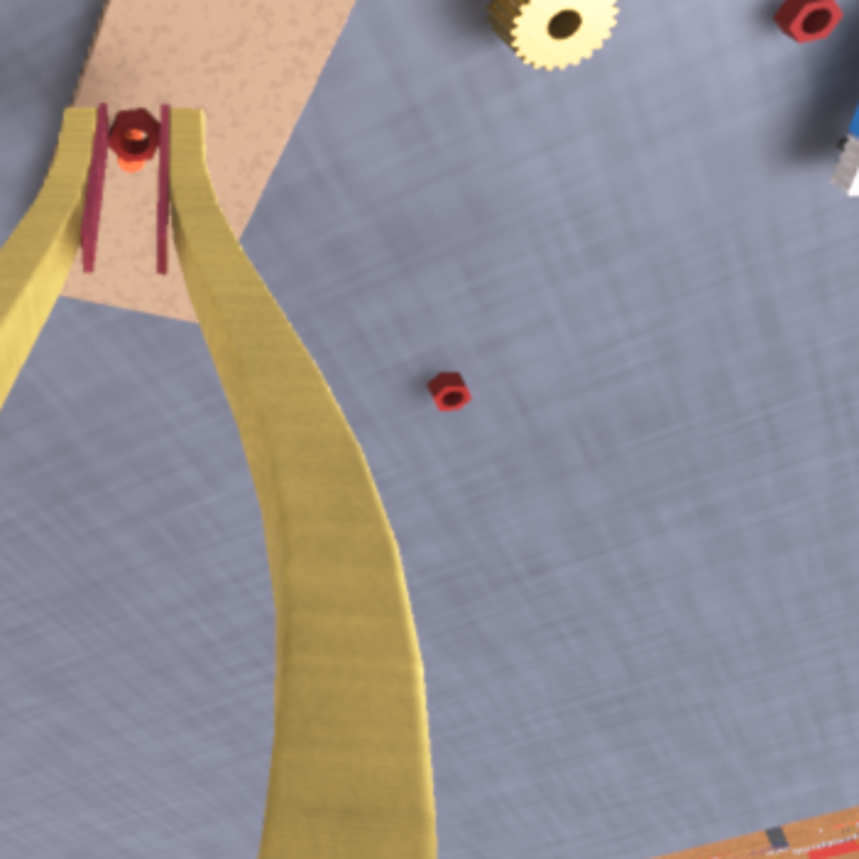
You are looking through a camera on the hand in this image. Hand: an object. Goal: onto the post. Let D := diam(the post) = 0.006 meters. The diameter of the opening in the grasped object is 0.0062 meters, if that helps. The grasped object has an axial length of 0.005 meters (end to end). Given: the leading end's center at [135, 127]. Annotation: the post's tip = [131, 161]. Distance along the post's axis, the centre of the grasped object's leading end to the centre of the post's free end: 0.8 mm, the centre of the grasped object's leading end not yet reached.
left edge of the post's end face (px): [118, 163]
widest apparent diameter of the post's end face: 27 px
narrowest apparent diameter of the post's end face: 22 px
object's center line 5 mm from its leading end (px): [134, 142]
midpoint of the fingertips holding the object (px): [134, 120]
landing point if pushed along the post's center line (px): [135, 125]
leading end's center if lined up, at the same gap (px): [132, 164]
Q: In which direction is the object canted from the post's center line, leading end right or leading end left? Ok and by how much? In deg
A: right, 7.0 degrees
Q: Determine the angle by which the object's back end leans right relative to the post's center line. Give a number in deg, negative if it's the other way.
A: -7.0
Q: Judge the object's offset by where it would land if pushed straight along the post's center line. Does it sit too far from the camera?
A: No.
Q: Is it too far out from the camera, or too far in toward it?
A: Too far in toward the camera, 9.0 mm.
